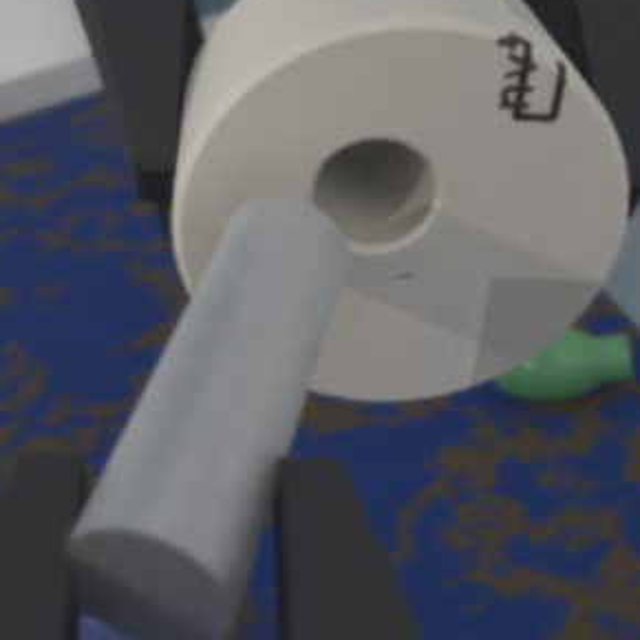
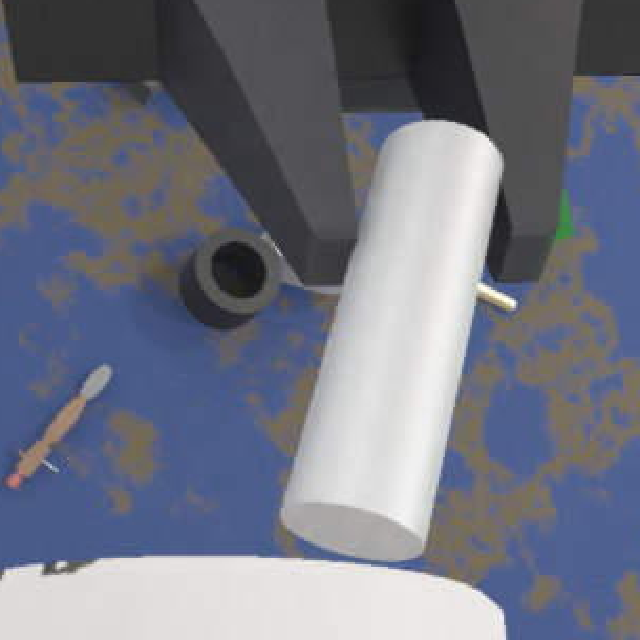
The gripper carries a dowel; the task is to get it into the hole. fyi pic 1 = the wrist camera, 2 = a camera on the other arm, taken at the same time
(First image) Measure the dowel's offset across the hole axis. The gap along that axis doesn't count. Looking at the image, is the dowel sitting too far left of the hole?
Yes

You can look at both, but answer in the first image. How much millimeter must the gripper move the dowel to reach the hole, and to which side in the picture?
10 mm to the right

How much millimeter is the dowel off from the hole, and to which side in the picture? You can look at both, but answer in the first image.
10 mm to the left

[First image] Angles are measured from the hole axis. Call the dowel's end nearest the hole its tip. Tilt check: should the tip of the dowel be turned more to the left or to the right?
left

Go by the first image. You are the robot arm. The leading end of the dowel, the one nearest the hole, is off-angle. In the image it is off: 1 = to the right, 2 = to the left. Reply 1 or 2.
1

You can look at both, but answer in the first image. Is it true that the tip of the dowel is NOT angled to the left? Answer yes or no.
yes
